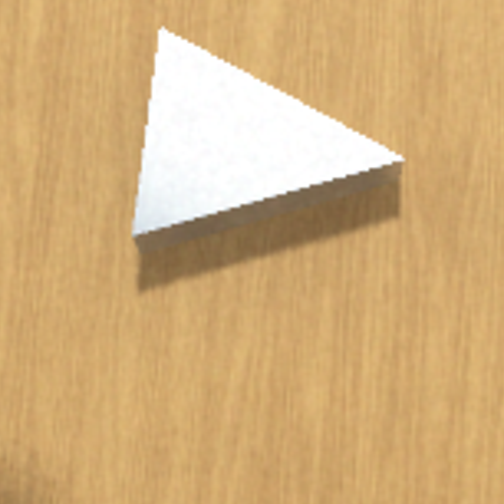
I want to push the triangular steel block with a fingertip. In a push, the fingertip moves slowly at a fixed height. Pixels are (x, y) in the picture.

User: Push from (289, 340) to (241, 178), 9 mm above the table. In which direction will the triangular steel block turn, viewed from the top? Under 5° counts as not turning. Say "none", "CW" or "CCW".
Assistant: none
